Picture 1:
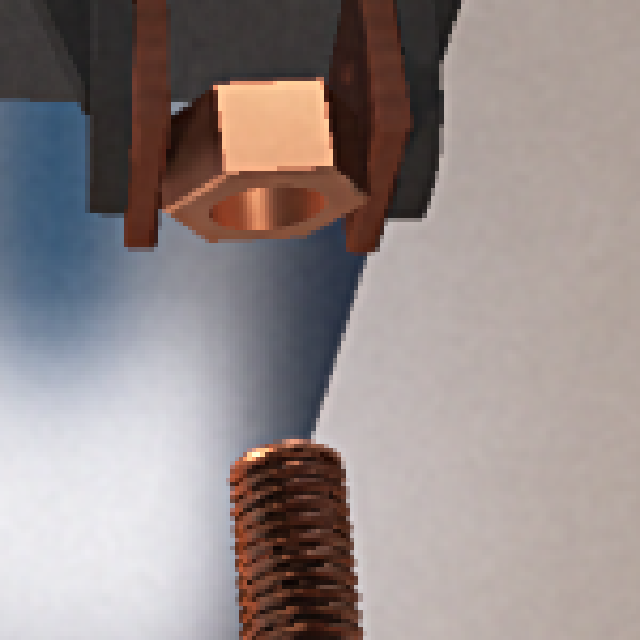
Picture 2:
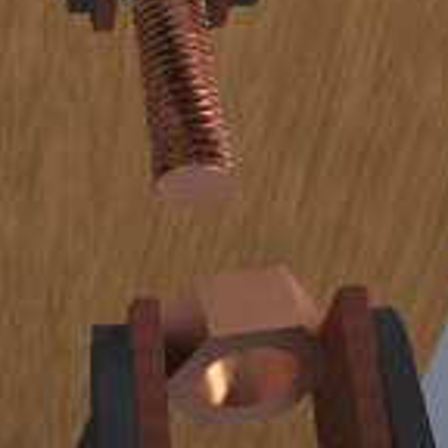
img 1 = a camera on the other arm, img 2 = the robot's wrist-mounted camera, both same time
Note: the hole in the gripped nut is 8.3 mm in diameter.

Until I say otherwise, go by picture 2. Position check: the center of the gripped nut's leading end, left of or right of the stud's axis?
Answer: Right
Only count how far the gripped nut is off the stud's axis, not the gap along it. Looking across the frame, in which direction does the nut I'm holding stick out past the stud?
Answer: To the right.
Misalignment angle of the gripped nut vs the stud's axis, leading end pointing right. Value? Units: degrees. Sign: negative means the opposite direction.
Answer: -5
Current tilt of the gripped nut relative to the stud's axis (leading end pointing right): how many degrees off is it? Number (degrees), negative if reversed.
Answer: -5
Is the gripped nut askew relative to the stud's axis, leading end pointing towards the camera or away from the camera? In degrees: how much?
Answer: Away, 14 degrees
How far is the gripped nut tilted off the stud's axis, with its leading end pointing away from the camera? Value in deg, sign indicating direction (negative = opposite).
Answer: 14
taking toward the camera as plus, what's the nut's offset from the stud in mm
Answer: +6.2 mm
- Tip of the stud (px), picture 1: x=286, y=466
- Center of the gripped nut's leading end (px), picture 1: x=267, y=209
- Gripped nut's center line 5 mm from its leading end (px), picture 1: x=260, y=144
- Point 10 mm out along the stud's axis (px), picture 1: x=274, y=342
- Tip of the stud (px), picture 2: x=195, y=188
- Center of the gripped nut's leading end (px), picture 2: x=232, y=318
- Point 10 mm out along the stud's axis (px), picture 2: x=207, y=278
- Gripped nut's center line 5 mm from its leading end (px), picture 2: x=245, y=362
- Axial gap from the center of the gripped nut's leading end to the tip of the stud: 17.1 mm
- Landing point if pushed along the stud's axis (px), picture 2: x=208, y=153
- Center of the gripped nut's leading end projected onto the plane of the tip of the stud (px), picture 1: x=289, y=420
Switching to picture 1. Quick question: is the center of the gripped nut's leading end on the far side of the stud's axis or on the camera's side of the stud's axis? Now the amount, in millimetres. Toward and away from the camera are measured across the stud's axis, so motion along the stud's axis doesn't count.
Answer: Camera's side, 6.4 mm
